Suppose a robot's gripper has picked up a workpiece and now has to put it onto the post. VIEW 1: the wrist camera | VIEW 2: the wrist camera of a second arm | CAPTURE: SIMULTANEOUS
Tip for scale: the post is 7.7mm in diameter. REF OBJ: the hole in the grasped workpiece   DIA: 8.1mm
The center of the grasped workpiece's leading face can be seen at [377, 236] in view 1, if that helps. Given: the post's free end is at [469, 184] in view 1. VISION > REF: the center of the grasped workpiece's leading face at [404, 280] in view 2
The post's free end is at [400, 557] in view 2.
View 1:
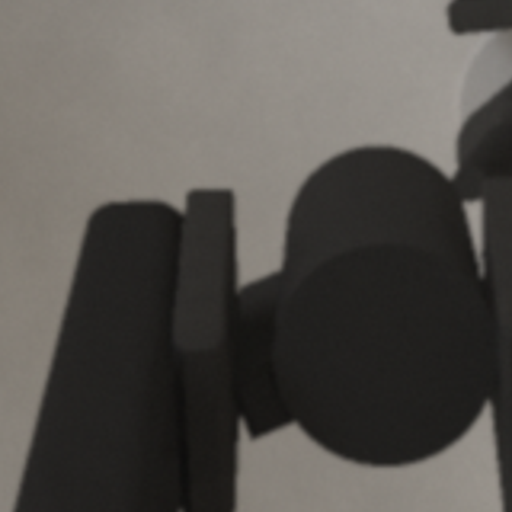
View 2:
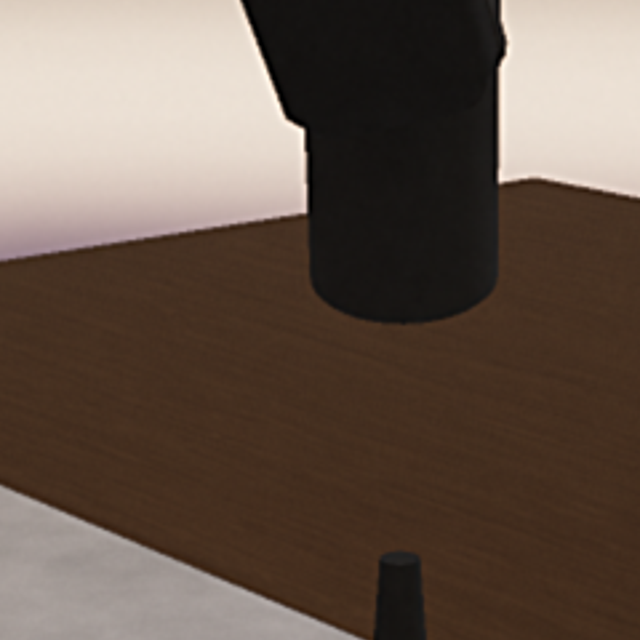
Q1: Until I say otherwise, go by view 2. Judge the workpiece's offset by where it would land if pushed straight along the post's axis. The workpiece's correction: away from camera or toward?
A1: Toward the camera.
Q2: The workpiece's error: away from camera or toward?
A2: Away from the camera.
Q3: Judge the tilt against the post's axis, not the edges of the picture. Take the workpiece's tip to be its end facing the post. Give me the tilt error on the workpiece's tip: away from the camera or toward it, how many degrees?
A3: Away from the camera, 17°
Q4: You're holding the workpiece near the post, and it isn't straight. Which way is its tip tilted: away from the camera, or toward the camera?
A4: away
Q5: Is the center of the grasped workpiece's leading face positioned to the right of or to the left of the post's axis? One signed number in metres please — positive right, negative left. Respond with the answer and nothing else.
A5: 0.0002
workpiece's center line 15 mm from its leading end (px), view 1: [381, 293]
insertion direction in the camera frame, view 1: [0.27, -0.05, 0.96]
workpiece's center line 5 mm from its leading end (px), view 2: [402, 198]
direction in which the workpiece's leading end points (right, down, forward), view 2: [0.01, 0.84, 0.55]
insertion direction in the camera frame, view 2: [0.00, 0.96, 0.29]
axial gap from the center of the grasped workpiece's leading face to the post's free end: 0.0156 m
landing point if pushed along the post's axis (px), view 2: [403, 549]
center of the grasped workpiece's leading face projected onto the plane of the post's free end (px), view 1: [446, 182]
